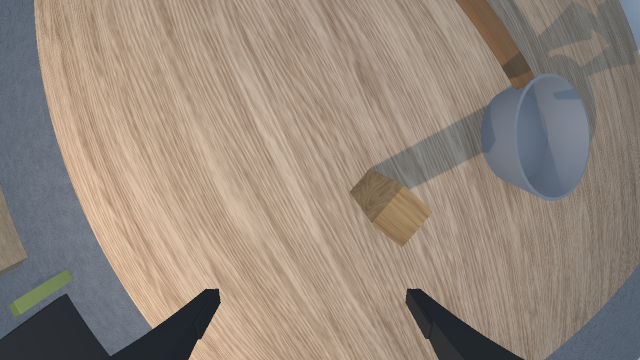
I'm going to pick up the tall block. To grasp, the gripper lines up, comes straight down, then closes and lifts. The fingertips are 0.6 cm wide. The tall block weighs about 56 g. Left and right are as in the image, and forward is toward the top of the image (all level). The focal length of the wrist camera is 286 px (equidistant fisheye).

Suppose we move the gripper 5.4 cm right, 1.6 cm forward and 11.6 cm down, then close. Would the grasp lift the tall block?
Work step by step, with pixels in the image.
Open fingertips: [340, 194] and [427, 194]
Their height above the table: 7.3 cm
Way in: clear.
The fingers overlap it by 3.7 cm from their tips.
They meet a corner or a slope.
That's too steep for friction to hold.
Answer: No.
